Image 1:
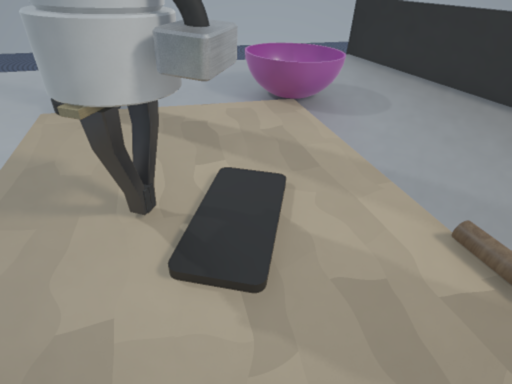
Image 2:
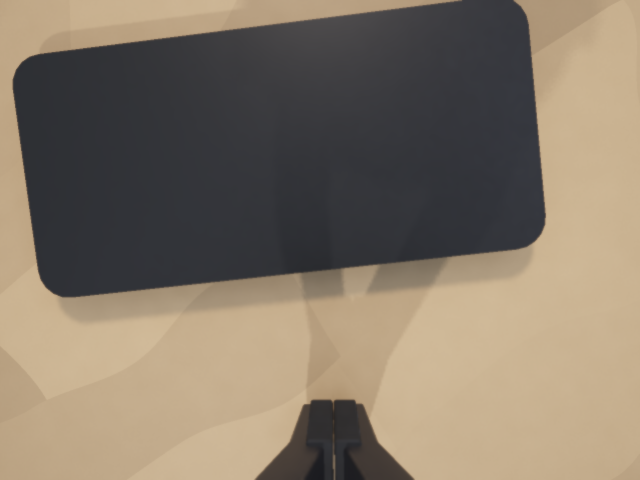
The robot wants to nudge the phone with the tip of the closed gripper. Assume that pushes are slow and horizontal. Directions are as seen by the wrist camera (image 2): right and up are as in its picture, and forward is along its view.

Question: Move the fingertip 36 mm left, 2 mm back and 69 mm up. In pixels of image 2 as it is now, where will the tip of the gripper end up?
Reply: (207, 191)

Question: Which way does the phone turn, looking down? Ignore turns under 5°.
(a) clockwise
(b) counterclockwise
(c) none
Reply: a

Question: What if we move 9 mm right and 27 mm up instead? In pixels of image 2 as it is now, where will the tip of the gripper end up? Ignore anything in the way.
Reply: (365, 337)

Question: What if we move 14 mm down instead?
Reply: (333, 478)

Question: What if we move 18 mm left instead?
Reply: (270, 428)

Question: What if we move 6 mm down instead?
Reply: (333, 449)
